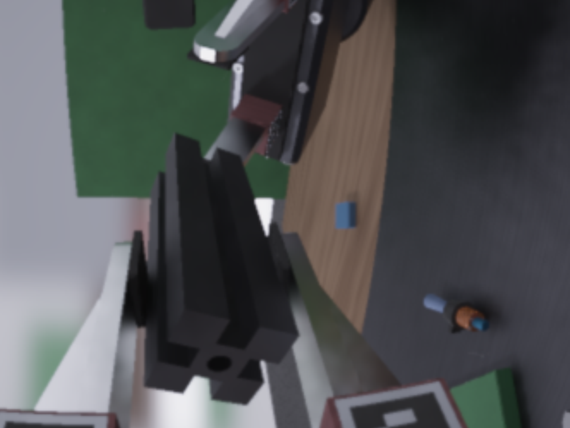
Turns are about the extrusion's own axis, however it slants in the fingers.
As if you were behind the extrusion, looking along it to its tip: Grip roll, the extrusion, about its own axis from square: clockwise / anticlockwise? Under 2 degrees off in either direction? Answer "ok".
Clockwise

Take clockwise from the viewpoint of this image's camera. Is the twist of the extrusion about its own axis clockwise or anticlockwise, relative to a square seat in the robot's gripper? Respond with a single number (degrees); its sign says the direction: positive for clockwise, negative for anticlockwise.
+25

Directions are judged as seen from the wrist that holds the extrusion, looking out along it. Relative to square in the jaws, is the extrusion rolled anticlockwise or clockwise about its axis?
Clockwise
